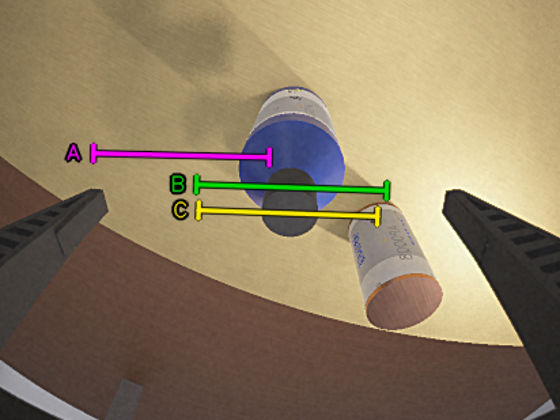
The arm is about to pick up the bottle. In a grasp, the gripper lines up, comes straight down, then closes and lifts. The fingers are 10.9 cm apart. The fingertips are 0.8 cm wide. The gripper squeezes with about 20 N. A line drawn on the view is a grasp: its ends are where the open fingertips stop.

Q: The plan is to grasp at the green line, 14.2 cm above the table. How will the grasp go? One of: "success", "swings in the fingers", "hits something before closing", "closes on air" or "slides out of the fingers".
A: success
